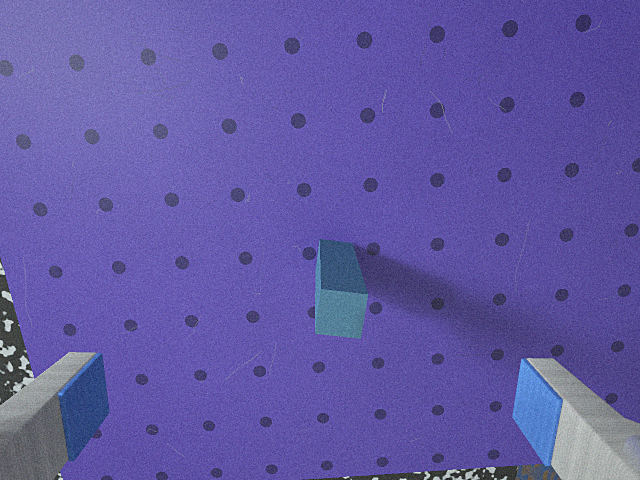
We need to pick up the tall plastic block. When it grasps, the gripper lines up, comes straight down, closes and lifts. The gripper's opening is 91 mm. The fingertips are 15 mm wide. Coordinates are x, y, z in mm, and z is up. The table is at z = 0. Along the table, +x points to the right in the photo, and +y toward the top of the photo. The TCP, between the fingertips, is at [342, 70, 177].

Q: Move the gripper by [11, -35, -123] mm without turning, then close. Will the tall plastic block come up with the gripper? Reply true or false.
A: true

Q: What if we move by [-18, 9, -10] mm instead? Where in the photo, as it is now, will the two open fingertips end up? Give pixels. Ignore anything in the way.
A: [46, 327] and [426, 332]
